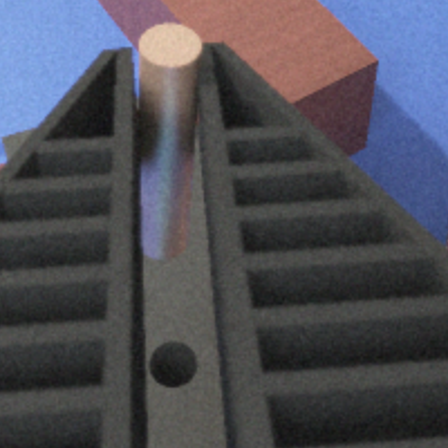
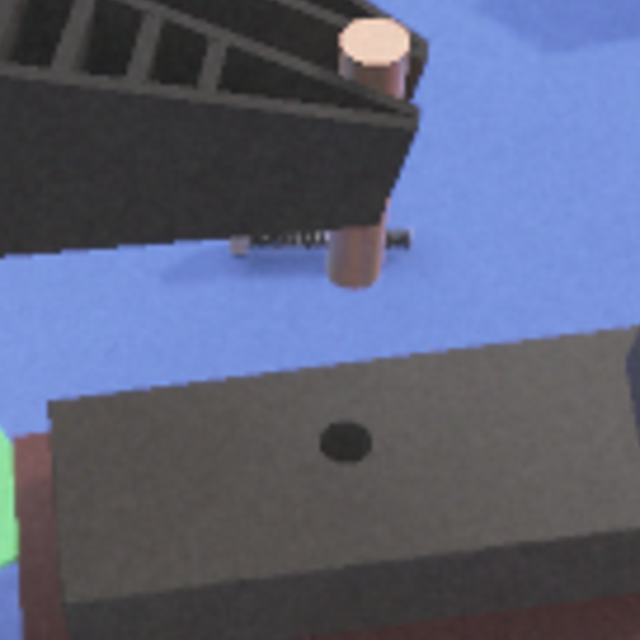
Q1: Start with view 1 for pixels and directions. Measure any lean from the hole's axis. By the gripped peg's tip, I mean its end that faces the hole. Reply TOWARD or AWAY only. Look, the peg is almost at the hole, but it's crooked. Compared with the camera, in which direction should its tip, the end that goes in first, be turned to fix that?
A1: AWAY

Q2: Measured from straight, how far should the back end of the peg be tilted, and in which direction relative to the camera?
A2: 2.1°, toward the camera

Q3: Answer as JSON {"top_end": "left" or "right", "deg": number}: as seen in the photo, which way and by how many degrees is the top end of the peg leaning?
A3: {"top_end": "right", "deg": 3.7}

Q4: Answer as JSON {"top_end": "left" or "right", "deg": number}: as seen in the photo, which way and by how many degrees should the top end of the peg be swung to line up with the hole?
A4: {"top_end": "left", "deg": 3.7}

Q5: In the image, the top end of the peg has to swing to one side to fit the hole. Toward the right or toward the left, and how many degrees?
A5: Toward the left, 3.7°
